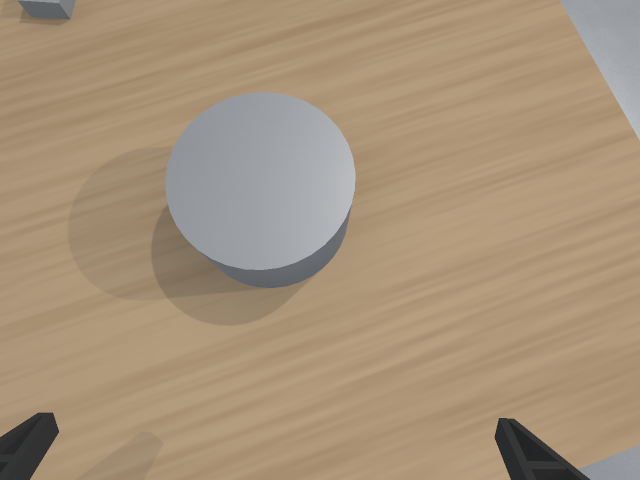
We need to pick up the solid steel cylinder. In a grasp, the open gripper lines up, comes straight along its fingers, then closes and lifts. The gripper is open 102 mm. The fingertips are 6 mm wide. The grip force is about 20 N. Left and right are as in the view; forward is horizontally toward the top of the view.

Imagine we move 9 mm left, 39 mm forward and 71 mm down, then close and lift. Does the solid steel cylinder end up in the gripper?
No.
